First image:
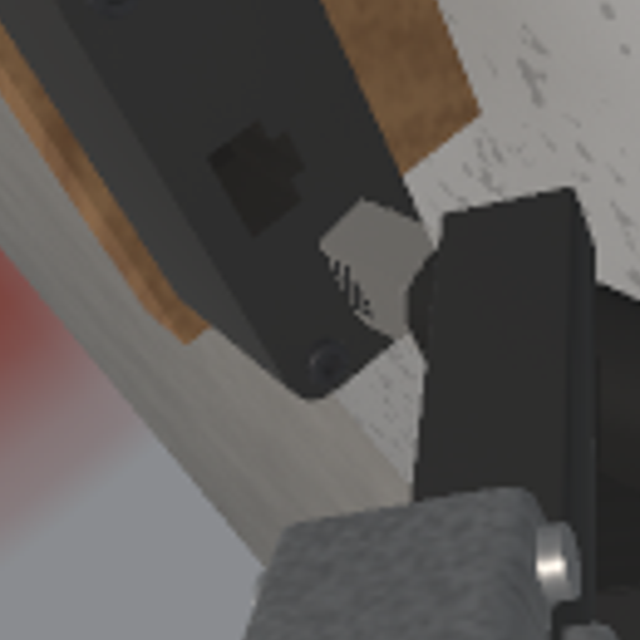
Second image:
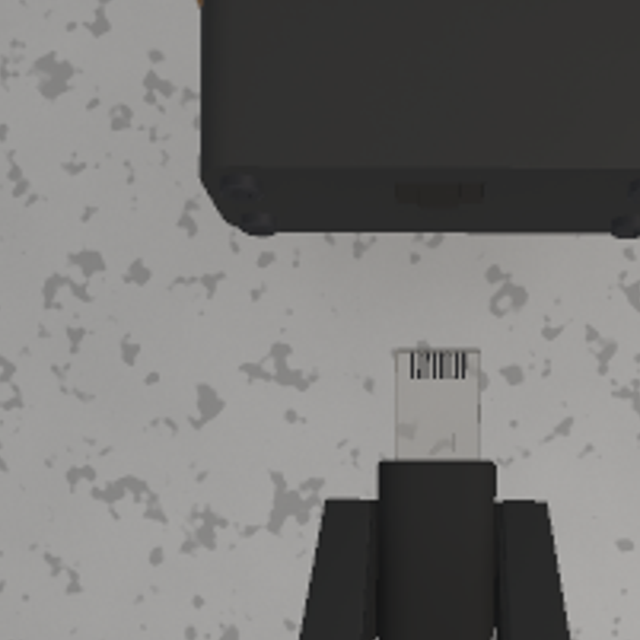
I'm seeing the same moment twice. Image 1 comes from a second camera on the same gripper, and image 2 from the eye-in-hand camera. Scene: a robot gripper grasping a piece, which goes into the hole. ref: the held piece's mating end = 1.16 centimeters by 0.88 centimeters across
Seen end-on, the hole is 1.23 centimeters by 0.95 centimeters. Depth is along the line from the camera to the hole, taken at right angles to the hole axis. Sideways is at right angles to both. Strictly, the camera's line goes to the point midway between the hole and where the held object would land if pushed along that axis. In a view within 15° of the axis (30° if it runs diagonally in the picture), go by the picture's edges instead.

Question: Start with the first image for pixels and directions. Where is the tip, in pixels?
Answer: (360,260)
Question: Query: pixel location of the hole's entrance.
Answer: (255,179)
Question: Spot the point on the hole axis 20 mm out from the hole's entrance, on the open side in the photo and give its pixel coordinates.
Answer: (355,248)
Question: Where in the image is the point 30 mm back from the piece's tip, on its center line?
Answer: (572,363)
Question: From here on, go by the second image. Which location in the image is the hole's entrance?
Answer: (439,193)
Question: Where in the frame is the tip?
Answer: (438,350)
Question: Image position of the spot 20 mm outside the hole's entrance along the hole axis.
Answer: (438,337)
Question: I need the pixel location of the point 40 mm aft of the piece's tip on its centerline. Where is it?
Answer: (434,636)
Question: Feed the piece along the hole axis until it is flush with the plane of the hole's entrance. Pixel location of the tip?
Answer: (439,191)
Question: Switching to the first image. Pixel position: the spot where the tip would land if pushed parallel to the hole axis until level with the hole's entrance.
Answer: (249,183)
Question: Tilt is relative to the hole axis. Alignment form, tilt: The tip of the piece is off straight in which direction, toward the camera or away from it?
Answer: The tip is off straight by 3° toward the camera.
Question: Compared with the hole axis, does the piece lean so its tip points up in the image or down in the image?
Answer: Down
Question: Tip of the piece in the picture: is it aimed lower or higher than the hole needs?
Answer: lower
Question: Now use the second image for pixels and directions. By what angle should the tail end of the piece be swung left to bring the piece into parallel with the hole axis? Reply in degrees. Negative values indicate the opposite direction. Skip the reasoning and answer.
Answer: 0
